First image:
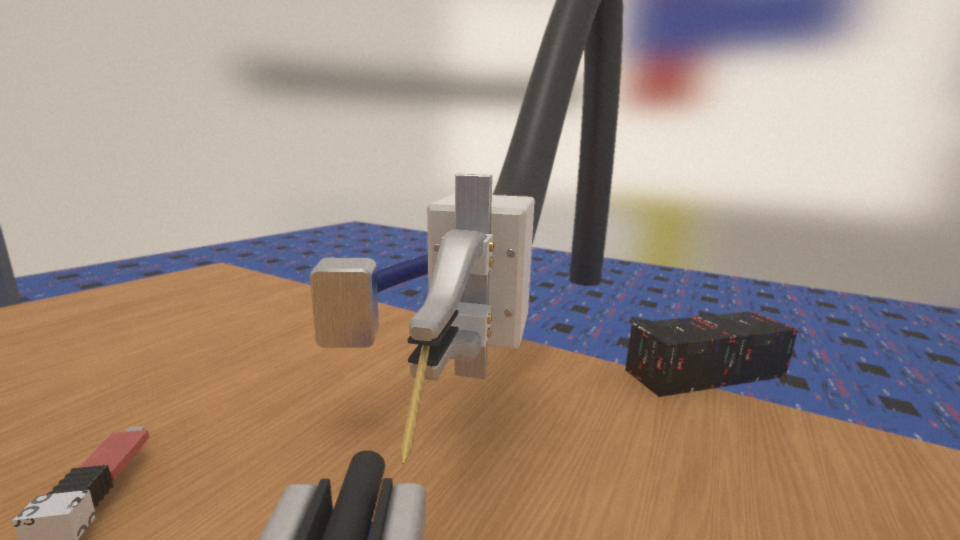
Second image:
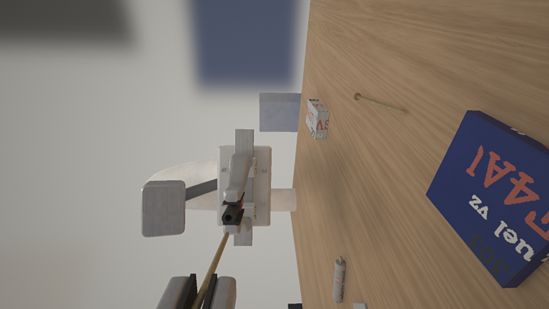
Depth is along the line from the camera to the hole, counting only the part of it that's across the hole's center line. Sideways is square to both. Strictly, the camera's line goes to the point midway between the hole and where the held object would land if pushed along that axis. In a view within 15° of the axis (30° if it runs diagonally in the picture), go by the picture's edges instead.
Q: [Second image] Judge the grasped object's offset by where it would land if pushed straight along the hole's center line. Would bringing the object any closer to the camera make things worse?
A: No
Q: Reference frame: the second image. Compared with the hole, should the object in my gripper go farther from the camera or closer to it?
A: It should go closer to the camera.
